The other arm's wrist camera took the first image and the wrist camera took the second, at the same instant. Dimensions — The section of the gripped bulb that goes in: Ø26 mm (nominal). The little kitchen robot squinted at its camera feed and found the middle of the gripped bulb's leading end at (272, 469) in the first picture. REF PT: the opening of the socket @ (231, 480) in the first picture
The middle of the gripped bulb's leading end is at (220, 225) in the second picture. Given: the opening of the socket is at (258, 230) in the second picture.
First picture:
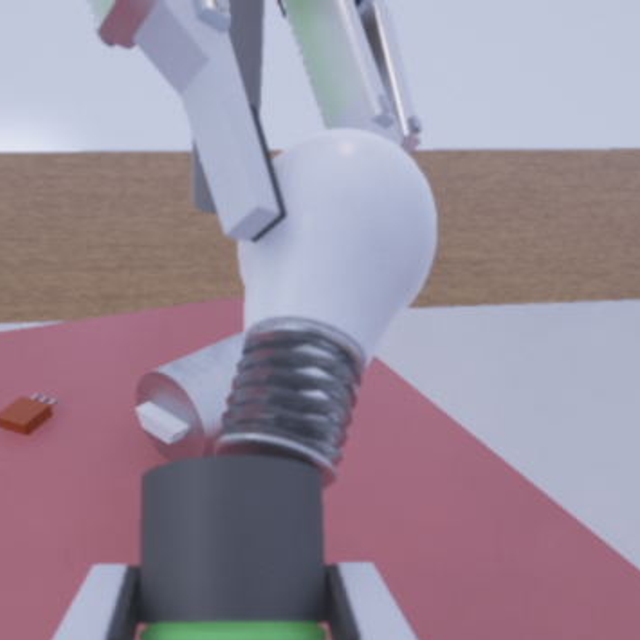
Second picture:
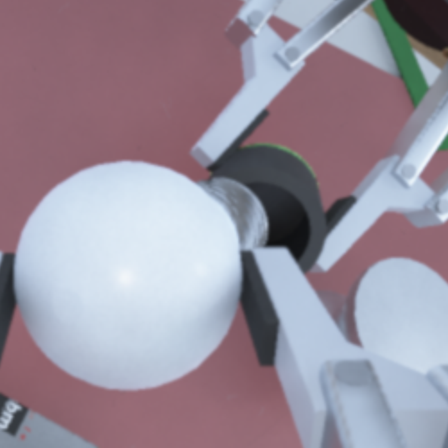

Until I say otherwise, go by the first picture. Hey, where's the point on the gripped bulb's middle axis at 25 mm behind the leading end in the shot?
(303, 358)
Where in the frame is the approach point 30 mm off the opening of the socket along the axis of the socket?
(229, 332)
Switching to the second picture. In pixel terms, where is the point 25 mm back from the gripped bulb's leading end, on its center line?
(184, 244)
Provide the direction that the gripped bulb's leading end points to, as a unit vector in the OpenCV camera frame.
[0.48, -0.17, 0.86]
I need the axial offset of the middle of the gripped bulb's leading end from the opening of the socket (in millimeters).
3
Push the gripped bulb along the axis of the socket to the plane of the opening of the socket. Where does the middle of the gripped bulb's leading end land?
(221, 221)
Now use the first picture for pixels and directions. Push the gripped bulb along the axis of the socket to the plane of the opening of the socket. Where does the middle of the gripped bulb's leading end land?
(273, 486)
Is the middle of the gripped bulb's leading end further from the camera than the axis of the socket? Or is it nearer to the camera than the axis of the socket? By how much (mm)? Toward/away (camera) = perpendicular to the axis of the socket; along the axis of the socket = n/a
5 mm further
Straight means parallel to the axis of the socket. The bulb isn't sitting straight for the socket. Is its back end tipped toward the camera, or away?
Away
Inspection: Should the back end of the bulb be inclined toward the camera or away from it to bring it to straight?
The back end should be inclined 5° toward the camera.
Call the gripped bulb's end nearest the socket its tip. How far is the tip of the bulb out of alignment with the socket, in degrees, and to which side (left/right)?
16 degrees, left
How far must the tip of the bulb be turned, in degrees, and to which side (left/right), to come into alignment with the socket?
16 degrees, right
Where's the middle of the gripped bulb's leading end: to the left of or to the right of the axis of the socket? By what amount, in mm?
8 mm right
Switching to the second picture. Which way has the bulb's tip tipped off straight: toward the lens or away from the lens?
Away from the lens, by 6°.
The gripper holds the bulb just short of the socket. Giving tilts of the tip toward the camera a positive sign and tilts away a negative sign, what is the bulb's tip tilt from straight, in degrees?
-6°
